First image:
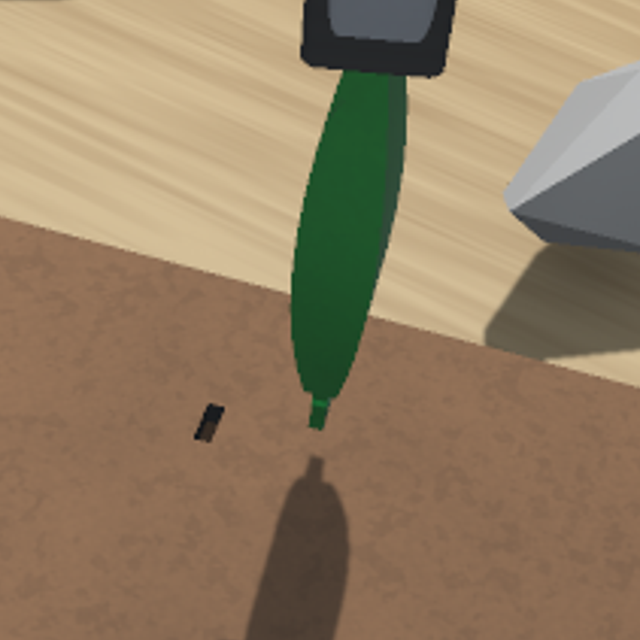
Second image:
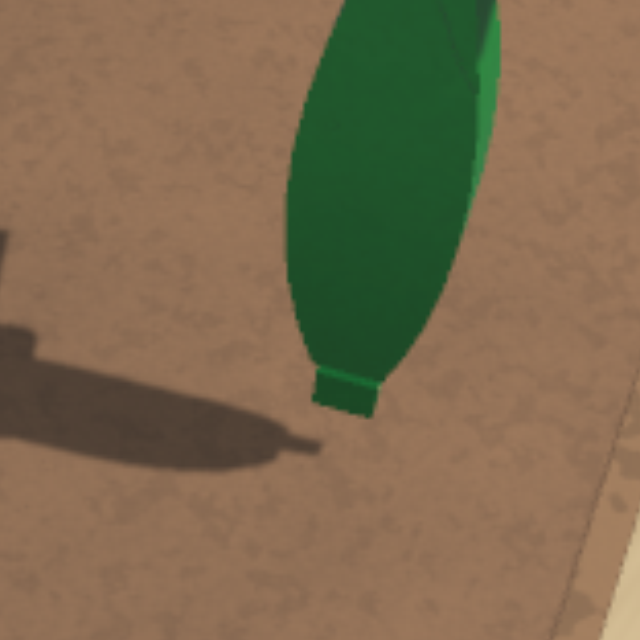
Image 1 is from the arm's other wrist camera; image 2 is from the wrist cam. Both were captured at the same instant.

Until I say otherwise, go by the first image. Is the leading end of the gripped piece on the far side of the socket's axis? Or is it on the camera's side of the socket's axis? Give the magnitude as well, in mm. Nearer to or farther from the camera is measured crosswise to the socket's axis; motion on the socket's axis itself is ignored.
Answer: Camera's side, 1.5 mm
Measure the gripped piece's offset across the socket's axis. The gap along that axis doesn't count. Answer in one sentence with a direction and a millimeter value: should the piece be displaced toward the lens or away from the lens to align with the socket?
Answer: It should be displaced 1.5 mm away from the lens.
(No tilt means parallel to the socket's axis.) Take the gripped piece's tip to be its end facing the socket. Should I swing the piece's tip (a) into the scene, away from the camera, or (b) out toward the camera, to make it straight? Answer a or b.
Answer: a
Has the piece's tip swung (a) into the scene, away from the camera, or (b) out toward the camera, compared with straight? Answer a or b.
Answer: b
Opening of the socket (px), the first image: (209, 422)
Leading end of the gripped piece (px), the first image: (320, 413)
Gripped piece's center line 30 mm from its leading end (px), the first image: (358, 154)
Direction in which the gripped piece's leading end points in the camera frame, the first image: [-0.10, 0.68, 0.73]
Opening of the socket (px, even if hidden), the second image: (372, 343)
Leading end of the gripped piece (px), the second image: (343, 404)
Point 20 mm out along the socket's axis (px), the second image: (399, 138)
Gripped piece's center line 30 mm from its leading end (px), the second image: (406, 71)
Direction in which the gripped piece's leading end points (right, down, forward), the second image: [-0.13, 0.64, 0.76]
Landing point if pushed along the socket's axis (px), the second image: (338, 448)
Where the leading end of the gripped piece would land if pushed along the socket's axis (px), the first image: (315, 446)
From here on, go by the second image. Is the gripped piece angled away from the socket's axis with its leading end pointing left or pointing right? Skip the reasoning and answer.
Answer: Left
